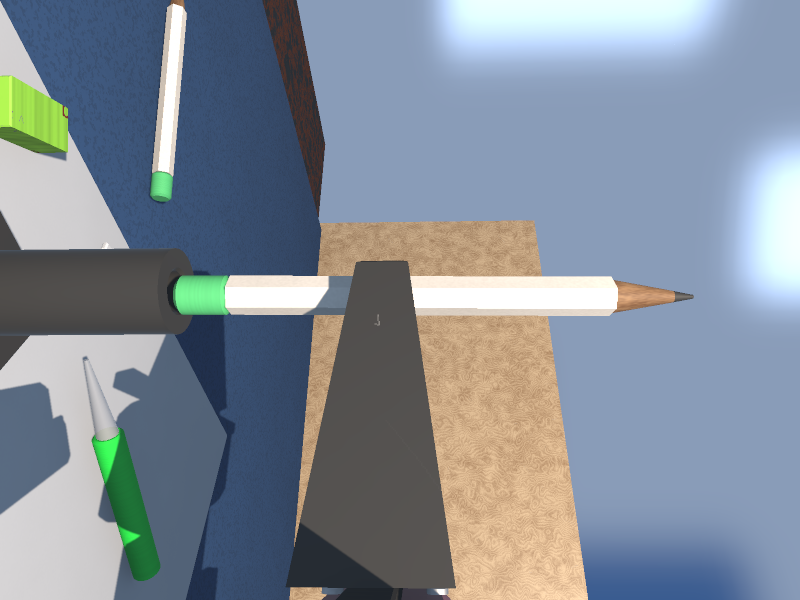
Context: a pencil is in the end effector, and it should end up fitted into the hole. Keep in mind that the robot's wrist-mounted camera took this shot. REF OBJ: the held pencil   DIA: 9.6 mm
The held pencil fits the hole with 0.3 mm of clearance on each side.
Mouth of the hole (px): (178, 291)
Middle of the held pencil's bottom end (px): (179, 295)
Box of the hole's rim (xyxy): [168, 270, 186, 312]
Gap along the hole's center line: 0.3 mm
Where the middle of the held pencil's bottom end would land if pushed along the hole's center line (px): (178, 295)
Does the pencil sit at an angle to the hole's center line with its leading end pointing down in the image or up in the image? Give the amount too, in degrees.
Up, 1 degree
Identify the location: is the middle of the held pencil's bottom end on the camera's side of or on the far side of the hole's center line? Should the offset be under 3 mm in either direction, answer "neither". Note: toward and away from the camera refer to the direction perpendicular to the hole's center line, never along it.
neither
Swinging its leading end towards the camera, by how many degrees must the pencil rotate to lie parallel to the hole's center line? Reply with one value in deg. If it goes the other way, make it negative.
-1
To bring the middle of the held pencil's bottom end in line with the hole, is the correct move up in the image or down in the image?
Up
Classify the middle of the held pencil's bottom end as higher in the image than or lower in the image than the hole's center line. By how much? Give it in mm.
Lower, 0.9 mm
